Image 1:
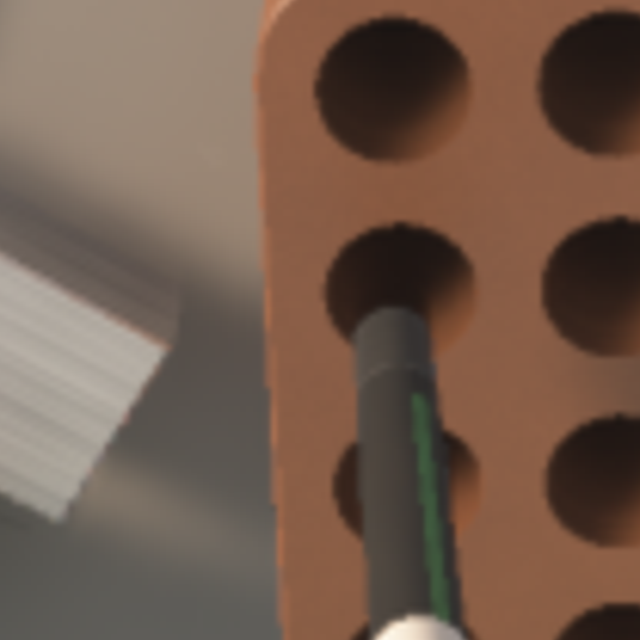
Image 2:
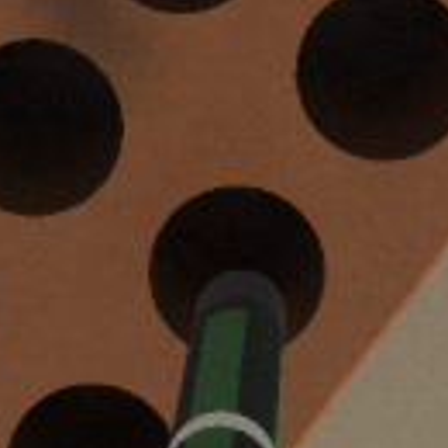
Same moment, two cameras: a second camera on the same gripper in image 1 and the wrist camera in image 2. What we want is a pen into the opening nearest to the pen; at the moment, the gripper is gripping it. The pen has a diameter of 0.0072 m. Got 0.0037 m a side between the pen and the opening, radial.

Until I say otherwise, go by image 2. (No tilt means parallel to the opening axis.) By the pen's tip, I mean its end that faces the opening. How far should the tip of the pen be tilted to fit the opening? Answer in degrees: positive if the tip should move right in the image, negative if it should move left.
-2°
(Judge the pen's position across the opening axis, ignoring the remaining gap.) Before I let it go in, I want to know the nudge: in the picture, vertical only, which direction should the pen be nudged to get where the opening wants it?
Up
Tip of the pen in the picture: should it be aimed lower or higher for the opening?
higher
